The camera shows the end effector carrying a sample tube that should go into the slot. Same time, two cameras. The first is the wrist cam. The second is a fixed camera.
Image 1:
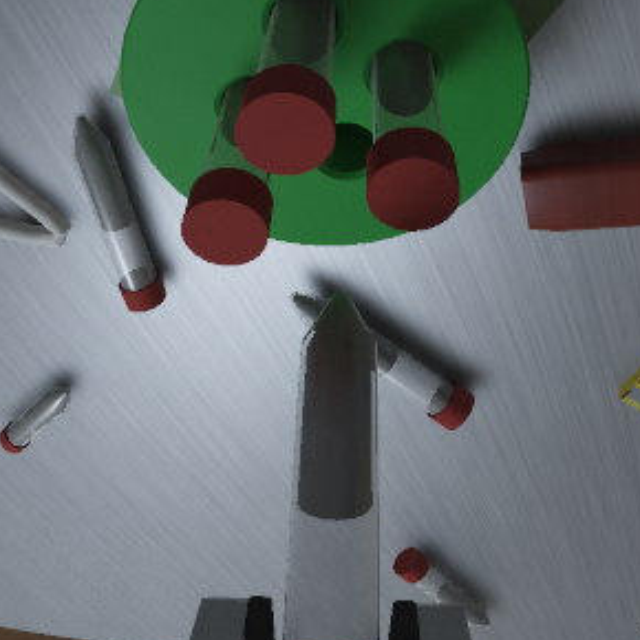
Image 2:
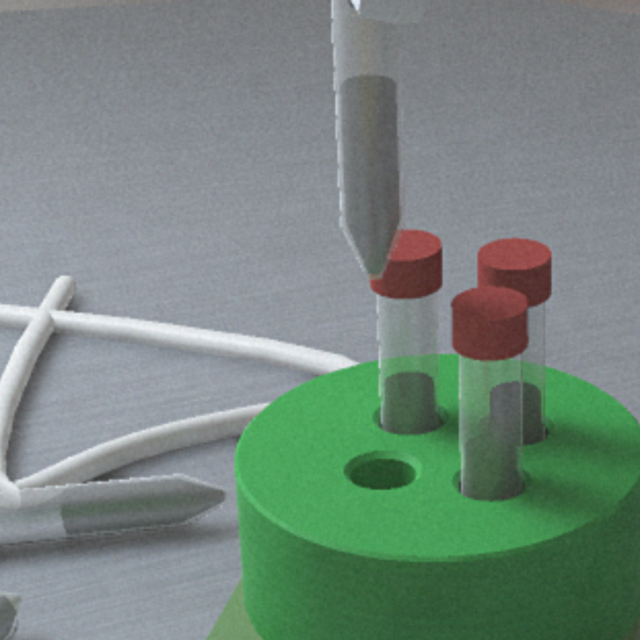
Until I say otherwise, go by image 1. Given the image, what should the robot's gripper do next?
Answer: It's lined up and straight, so slide it straight in.
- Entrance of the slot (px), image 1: (346, 151)
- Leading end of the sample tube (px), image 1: (340, 297)
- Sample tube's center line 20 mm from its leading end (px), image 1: (337, 417)
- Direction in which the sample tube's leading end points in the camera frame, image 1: [0.01, -0.78, 0.63]
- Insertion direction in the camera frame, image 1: [0.01, -0.78, 0.63]
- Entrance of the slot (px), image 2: (383, 469)
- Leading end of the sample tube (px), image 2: (374, 276)
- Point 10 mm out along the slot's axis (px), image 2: (381, 416)
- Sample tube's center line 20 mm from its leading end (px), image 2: (370, 158)
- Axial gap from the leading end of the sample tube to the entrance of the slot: 35.0 mm
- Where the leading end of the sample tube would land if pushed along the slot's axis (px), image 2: (382, 469)
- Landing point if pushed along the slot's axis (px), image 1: (345, 151)
